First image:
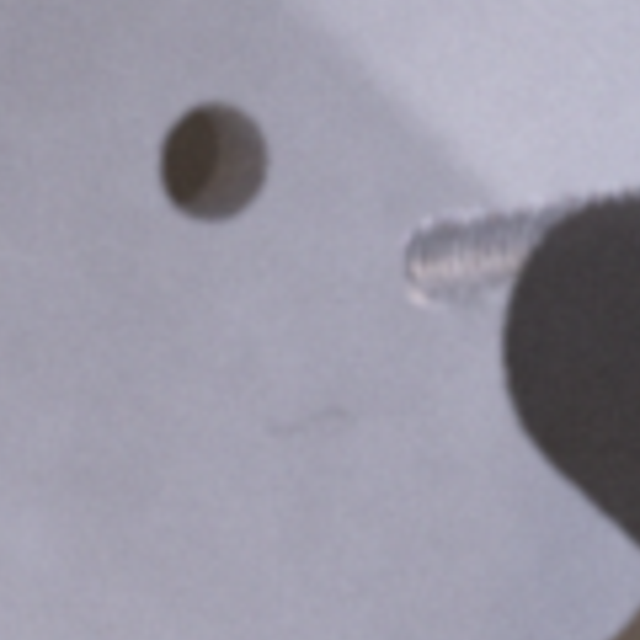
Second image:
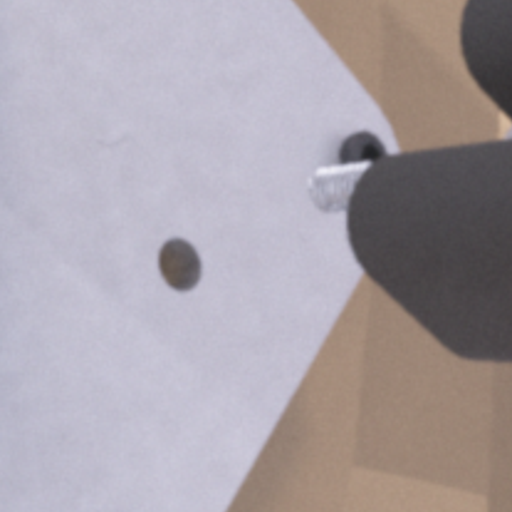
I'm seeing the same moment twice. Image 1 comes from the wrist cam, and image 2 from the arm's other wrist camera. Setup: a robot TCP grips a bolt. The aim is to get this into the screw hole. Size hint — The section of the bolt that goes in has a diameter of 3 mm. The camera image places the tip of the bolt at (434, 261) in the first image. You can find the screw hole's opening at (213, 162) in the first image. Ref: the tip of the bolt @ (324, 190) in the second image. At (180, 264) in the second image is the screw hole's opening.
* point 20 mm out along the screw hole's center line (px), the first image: (474, 228)
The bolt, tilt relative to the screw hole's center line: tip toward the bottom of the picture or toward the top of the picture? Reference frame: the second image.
up
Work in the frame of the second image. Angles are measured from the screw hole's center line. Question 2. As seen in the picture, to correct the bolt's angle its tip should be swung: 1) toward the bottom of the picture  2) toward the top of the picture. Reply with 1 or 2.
1
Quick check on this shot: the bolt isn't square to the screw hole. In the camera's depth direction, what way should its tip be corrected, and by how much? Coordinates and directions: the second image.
Toward the camera, 11.1°
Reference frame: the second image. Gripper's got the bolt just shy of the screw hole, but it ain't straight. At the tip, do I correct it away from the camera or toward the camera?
Toward
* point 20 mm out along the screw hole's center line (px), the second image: (369, 198)
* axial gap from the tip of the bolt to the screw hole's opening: 16.6 mm
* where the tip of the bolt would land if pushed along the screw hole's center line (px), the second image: (172, 246)
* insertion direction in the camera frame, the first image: [-0.36, -0.28, 0.89]
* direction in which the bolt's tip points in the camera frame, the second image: [-0.50, -0.09, 0.86]
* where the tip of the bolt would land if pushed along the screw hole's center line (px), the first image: (224, 203)
